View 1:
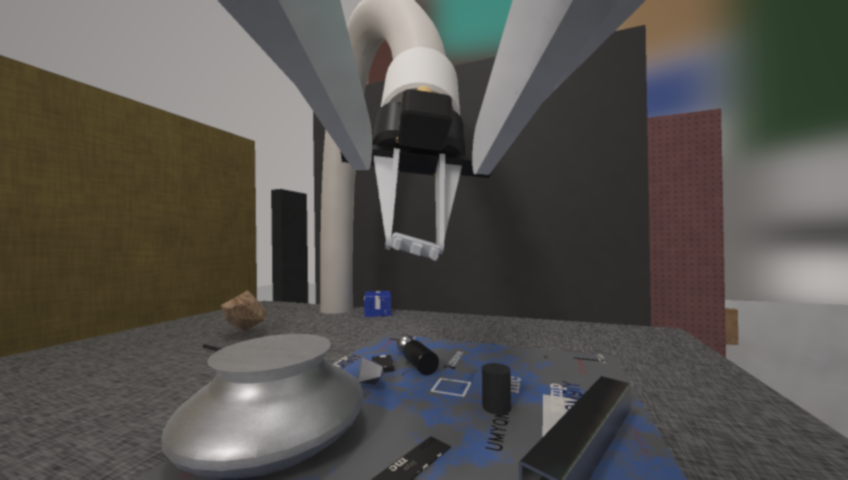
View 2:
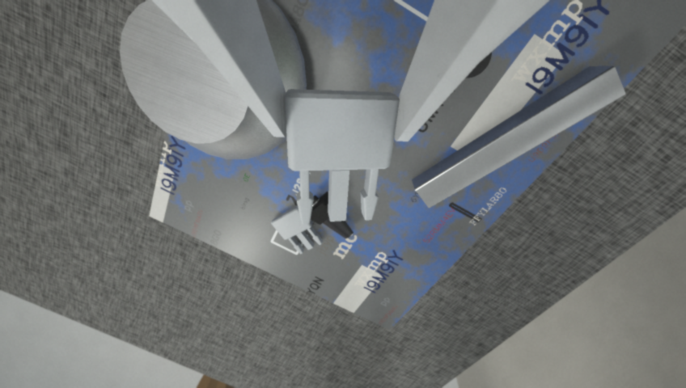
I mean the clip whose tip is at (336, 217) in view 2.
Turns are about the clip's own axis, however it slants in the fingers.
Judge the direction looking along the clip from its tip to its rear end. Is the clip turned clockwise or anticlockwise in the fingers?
Clockwise
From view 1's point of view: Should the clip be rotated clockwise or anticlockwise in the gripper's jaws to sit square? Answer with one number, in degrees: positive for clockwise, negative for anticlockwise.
-10.7
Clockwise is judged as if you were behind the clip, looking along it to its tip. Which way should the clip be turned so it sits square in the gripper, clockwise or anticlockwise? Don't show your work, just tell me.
Clockwise
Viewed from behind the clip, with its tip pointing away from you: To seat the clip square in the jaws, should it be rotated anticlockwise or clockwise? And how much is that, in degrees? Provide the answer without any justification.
10.7 deg clockwise
